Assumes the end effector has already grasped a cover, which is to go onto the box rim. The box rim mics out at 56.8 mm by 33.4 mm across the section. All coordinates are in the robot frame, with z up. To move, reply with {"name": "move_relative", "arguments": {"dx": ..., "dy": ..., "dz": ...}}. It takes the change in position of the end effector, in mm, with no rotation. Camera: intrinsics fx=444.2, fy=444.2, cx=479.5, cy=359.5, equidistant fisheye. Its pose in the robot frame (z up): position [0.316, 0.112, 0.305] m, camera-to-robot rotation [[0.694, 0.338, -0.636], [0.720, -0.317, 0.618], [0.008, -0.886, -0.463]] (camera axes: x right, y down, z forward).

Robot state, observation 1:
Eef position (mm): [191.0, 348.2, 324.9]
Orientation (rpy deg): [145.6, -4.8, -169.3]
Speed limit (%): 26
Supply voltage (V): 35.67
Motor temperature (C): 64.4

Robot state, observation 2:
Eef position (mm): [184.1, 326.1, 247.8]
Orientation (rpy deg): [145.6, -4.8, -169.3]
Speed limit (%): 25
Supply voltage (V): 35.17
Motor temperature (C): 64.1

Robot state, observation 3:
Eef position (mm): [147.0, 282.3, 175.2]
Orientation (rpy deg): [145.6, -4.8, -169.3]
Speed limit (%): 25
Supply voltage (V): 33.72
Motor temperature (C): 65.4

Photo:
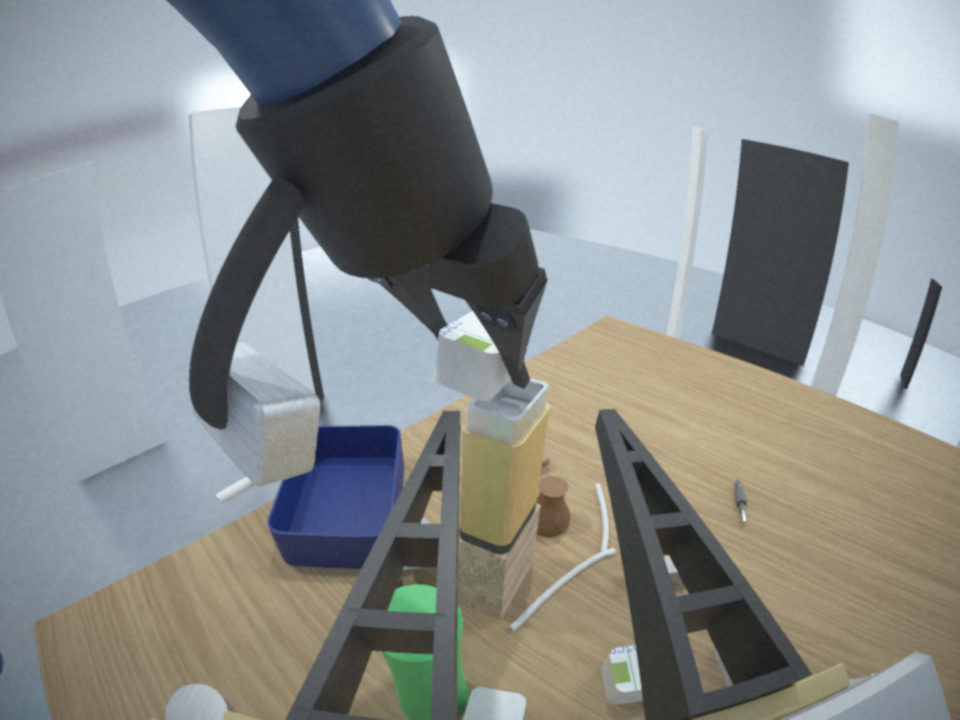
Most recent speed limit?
25%
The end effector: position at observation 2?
[184.1, 326.1, 247.8]
